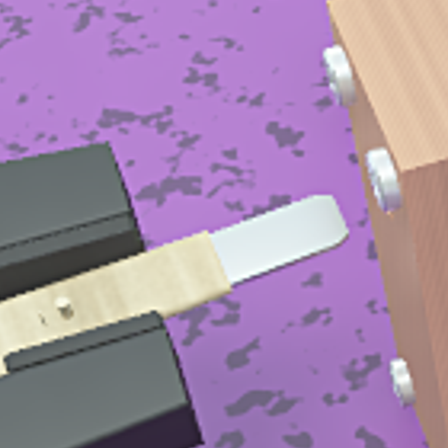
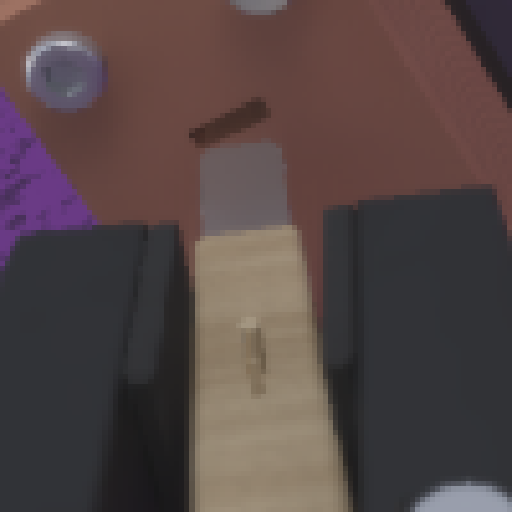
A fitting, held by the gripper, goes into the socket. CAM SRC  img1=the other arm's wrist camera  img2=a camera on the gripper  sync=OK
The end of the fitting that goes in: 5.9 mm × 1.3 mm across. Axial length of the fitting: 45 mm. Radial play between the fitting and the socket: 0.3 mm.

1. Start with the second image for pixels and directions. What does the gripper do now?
Tilt the fitting's back end 4.9 degrees left and 3.4 degrees to the far side, pivoting on its tip. Turn it 23.3 degrees counterclockwise, as seen from its back end. Move the fitting 1 mm left and 1 mm to the far side. Then slide it straight in.
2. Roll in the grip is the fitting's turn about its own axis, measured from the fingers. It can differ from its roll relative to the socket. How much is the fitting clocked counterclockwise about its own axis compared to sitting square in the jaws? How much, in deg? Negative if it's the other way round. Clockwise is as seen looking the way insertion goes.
-1.5
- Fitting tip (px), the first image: (340, 216)
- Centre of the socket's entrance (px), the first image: (382, 195)
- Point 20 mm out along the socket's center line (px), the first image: (196, 249)
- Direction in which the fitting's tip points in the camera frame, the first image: [0.91, -0.37, 0.20]
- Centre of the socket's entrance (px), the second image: (230, 124)
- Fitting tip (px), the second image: (240, 150)
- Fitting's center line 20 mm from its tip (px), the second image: (252, 300)
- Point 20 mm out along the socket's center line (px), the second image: (212, 276)
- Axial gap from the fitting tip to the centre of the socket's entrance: 5 mm
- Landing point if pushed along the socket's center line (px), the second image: (243, 117)
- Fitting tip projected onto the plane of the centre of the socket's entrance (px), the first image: (386, 203)
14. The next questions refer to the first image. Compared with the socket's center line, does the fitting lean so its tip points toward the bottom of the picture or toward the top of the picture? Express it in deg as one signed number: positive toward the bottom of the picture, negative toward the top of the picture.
-4.2
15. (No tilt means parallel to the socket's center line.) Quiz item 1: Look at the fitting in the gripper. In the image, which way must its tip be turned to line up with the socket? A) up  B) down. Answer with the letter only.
B
